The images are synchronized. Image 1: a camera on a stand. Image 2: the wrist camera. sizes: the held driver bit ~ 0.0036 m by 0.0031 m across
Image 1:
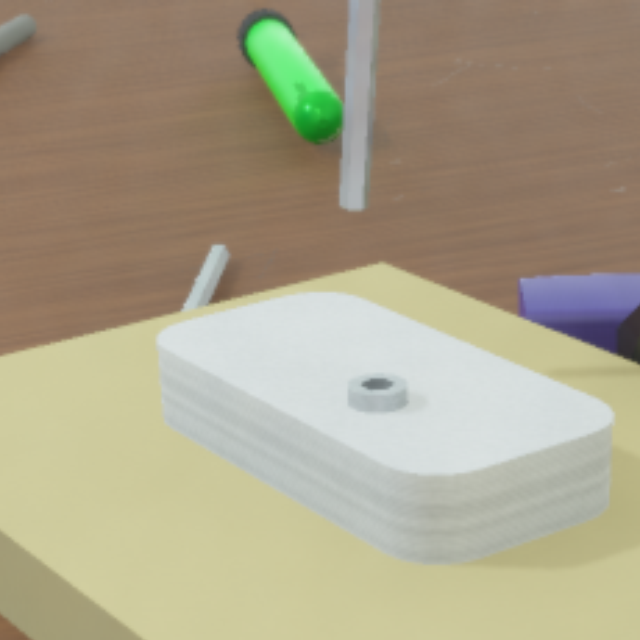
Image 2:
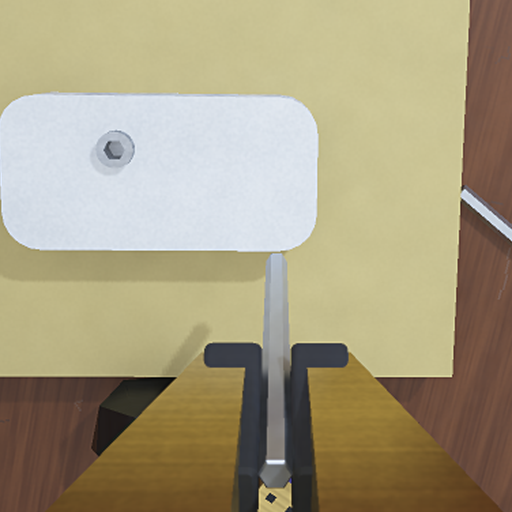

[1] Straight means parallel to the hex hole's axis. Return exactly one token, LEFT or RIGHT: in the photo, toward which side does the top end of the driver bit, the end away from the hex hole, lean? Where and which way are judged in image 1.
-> RIGHT
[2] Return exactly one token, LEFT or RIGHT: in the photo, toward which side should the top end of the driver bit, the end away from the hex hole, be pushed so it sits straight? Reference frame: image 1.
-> LEFT
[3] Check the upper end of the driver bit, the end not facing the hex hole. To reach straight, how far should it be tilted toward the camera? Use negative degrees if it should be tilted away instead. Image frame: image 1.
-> 3°
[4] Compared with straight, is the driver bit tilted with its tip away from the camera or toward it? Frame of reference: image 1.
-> It's tilted with its tip toward the camera.
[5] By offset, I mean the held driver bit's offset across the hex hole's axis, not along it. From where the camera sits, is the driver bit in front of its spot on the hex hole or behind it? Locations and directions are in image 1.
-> behind
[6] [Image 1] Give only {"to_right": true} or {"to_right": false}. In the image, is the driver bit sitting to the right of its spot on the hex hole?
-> {"to_right": false}
